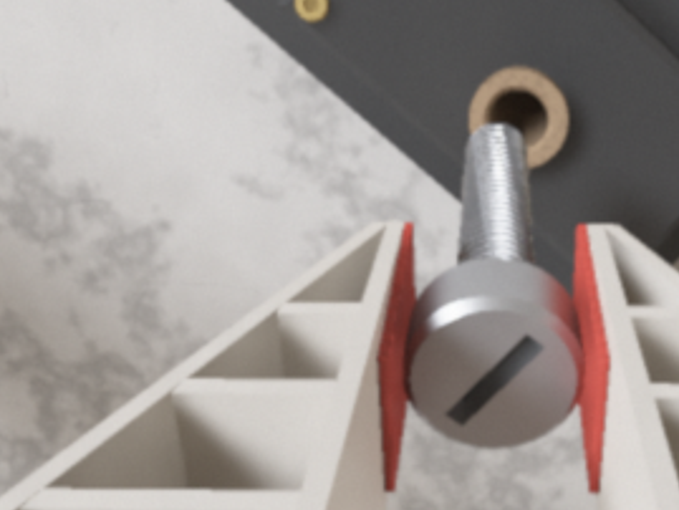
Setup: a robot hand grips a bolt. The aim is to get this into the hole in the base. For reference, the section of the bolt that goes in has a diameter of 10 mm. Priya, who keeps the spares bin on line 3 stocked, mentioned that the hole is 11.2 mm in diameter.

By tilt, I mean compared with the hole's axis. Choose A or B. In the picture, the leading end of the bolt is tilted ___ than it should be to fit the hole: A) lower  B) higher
B

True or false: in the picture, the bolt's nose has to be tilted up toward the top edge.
False

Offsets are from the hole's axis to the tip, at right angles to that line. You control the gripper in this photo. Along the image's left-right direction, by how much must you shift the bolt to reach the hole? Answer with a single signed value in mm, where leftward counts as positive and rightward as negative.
-2.1 mm

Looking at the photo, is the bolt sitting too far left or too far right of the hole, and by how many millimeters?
Too far left, 2.1 mm

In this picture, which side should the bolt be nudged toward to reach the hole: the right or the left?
It should be nudged toward the right.

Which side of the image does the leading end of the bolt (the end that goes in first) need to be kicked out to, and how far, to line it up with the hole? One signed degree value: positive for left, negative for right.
-4°

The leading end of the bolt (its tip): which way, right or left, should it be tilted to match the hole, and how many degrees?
Right, 4°
